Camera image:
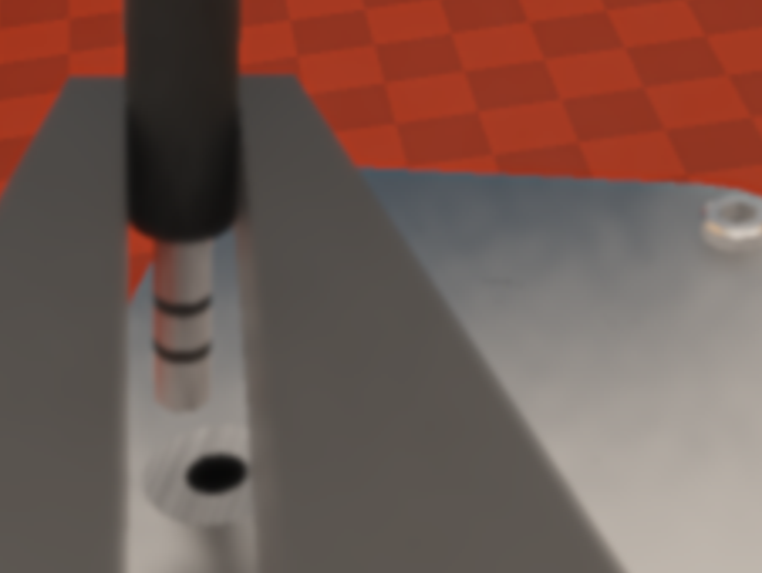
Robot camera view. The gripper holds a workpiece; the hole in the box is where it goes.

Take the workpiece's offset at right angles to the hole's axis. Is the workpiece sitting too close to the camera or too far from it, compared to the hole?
Too far

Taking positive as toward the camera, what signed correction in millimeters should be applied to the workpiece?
+3.7 mm

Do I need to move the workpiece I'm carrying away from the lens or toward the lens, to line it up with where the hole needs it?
I need to move it toward the lens.

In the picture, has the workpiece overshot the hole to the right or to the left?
It has overshot to the left.

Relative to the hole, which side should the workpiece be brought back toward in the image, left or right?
Right

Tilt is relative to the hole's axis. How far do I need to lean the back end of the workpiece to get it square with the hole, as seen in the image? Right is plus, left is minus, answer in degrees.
-8°

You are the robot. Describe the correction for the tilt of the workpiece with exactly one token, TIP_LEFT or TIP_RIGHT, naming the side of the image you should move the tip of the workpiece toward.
TIP_RIGHT

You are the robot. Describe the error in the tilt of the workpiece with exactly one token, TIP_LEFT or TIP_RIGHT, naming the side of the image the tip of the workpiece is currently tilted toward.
TIP_LEFT
